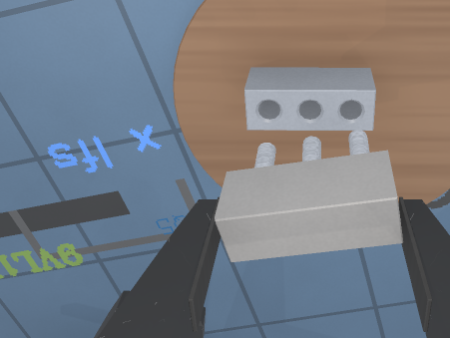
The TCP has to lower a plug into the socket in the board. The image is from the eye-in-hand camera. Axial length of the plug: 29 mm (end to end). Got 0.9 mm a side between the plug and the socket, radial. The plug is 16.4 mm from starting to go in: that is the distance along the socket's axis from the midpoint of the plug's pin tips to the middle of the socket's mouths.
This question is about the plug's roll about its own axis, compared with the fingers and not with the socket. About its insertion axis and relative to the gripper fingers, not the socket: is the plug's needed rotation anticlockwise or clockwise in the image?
clockwise
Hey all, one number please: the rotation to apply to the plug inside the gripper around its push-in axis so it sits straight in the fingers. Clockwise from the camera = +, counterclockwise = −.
11°
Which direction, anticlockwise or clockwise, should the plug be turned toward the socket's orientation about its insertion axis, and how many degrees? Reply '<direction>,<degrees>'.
clockwise,11
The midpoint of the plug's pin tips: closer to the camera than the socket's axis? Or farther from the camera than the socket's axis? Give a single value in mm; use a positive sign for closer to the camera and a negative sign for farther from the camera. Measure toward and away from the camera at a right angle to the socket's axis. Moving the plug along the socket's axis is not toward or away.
0
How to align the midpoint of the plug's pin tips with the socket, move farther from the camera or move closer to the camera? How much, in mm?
0 mm
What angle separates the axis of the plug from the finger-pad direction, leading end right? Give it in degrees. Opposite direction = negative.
1
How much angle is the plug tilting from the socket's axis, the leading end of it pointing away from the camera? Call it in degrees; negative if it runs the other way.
-3
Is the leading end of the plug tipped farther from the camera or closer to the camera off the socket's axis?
closer
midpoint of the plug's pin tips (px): (312,143)
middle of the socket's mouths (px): (310,111)
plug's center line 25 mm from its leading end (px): (310,217)
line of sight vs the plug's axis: 38 degrees
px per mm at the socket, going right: 3.4
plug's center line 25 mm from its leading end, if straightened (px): (311,212)
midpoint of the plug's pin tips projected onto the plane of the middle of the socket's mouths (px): (312,110)
